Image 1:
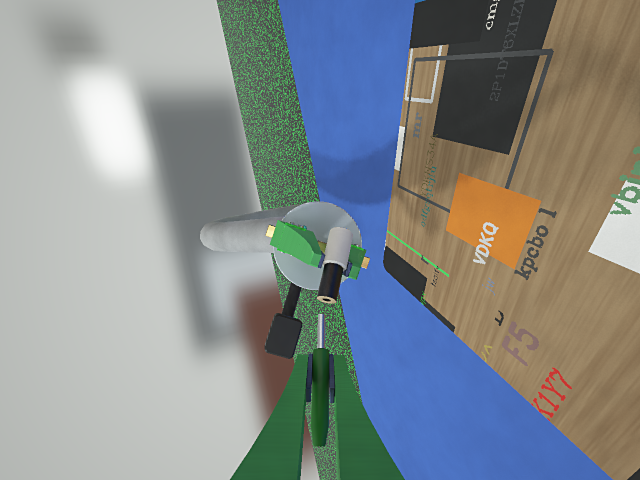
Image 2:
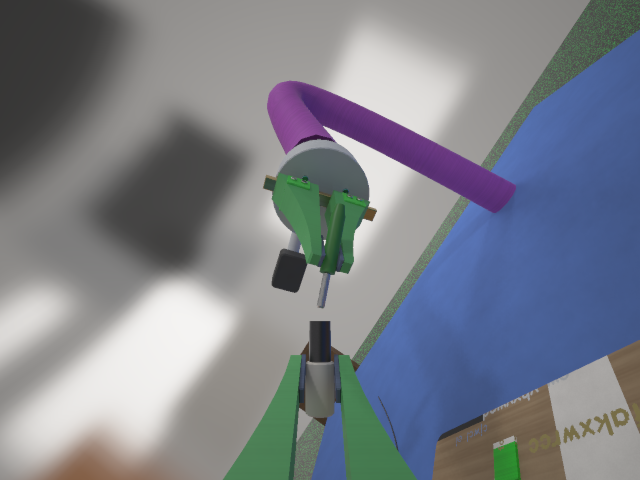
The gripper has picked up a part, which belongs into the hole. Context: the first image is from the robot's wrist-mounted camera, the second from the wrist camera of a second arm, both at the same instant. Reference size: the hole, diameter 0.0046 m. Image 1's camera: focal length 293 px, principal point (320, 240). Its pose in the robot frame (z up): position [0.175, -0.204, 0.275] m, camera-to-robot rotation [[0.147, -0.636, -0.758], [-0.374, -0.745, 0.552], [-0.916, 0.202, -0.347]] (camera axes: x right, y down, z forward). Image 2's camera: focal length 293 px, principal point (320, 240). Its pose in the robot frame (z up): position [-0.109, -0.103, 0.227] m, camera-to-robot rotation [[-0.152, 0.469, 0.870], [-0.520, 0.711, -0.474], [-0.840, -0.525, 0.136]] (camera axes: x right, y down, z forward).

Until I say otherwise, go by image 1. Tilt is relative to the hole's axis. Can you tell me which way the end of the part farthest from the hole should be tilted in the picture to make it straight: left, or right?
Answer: Left
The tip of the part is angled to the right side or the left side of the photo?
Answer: It is angled to the left side.
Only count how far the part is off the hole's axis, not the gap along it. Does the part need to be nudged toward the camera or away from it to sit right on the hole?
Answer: Toward it
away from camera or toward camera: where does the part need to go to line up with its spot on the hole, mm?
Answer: toward camera, 4.8 mm
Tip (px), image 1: (321, 313)
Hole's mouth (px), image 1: (326, 299)
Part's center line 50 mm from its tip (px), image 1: (319, 426)
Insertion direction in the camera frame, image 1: [0.22, -0.85, 0.48]
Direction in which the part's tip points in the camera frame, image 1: [0.02, -0.87, 0.49]
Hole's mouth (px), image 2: (319, 321)
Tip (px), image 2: (320, 307)
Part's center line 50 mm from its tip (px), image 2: (338, 217)
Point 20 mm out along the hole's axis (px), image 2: (319, 281)
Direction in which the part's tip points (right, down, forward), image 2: [-0.20, 0.93, -0.32]
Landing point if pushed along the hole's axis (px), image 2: (320, 321)
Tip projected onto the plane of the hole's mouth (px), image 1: (324, 302)
